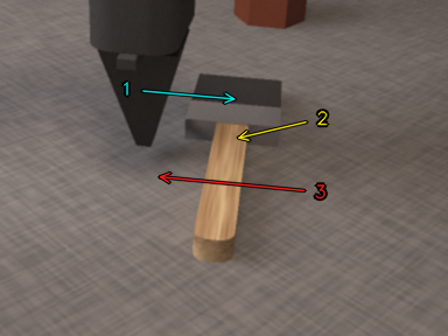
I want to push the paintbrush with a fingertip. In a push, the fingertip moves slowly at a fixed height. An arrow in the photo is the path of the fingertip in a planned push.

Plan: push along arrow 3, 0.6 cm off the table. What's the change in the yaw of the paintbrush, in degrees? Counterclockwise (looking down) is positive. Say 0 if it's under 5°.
-27
